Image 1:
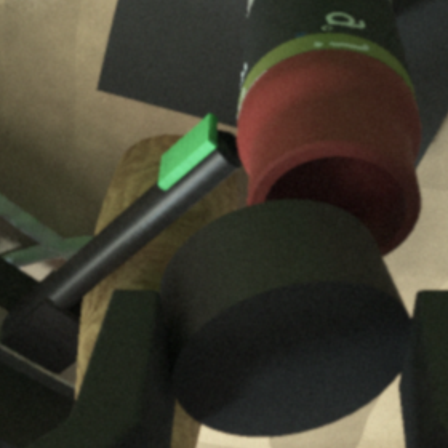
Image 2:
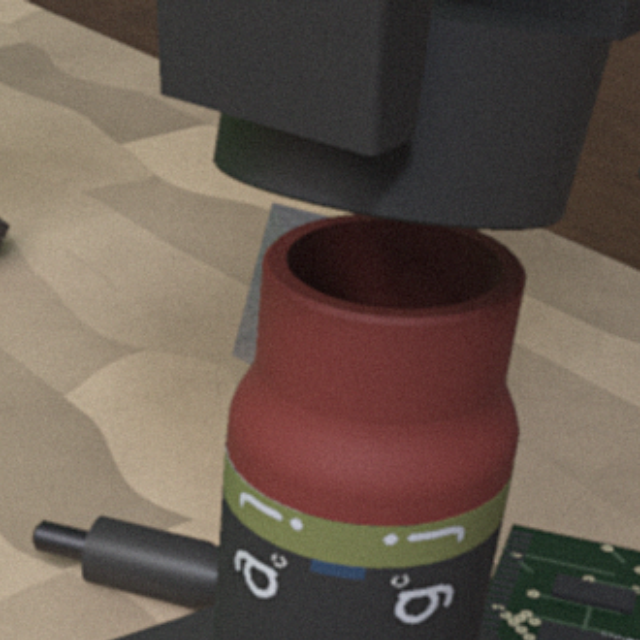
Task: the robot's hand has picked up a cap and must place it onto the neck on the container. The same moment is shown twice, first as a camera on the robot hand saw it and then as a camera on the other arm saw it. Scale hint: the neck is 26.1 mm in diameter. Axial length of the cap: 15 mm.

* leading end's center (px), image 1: (271, 285)
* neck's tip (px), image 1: (334, 212)
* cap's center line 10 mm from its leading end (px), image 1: (287, 338)
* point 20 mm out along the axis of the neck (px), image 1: (341, 317)
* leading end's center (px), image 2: (385, 188)
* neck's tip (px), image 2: (393, 261)
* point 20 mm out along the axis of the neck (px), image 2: (421, 53)
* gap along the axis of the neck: 11.1 mm
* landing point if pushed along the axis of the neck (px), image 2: (370, 303)
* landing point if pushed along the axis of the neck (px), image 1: (272, 230)

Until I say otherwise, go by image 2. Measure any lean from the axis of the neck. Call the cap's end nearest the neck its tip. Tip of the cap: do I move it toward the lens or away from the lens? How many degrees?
Away from the lens, 12°

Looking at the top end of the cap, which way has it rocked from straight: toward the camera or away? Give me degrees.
Away from the camera, 12°

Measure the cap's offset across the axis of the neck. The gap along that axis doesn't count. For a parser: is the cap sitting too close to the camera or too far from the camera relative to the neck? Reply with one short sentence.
It is too close to the camera.

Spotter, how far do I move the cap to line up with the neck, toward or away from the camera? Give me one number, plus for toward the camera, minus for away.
-9.9 mm

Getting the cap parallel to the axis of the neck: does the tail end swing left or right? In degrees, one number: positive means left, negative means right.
5

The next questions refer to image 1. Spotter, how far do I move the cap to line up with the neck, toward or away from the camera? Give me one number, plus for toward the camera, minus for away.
+3.5 mm

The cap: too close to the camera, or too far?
Too far

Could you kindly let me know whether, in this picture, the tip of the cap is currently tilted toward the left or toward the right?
The tip is tilted toward the left.

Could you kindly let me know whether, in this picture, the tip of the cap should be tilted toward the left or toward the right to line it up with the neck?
The tip should be tilted toward the right.
